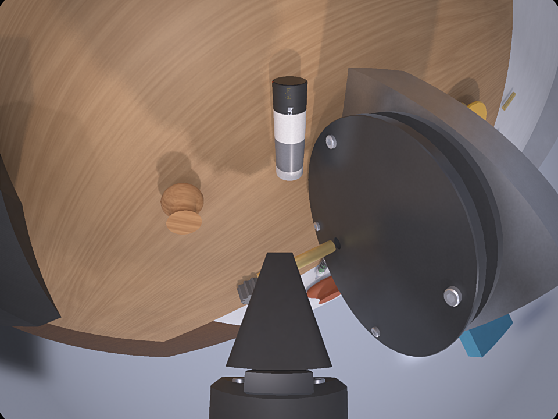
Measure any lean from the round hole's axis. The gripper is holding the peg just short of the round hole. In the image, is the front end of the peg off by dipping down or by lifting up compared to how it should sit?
up

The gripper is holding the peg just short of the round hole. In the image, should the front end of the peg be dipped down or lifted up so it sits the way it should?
down
